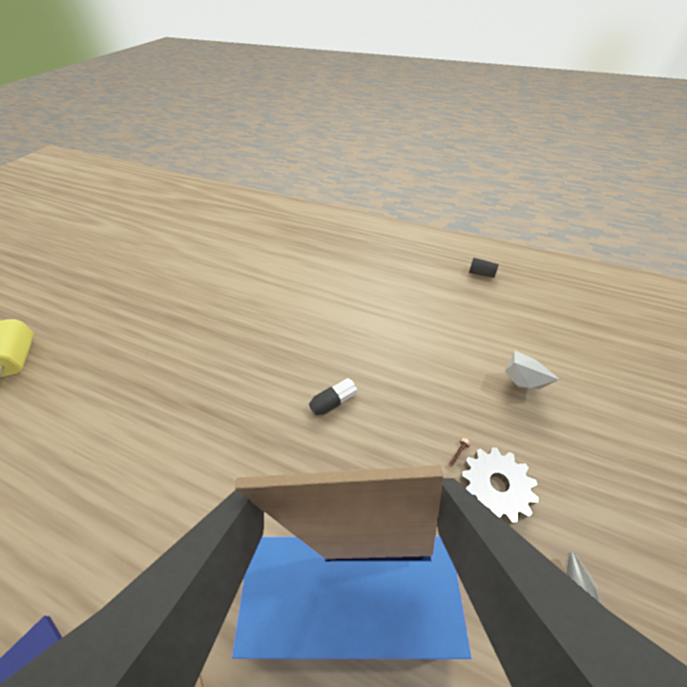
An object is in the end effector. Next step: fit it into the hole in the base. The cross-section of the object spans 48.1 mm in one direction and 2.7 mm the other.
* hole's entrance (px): [377, 555]
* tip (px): [377, 553]
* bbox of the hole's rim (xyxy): [324, 550, 431, 561]
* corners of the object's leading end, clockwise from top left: [324, 551], [432, 548], [433, 555], [324, 558]
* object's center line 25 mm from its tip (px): [371, 542]
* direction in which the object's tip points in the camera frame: [0.17, 0.63, 0.76]

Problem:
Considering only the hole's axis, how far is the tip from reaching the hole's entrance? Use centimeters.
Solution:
Hard to tell when looking along the axis: roughly 0.4 to 2.5 cm. A look from the side would settle it.
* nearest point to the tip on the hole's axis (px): [379, 551]
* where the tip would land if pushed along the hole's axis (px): [376, 558]

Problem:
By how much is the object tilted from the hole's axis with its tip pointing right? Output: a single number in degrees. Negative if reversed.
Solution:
+8.9

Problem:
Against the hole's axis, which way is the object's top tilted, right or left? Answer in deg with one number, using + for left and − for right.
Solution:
+8.9

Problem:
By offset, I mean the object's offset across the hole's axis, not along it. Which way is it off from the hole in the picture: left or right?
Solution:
Left
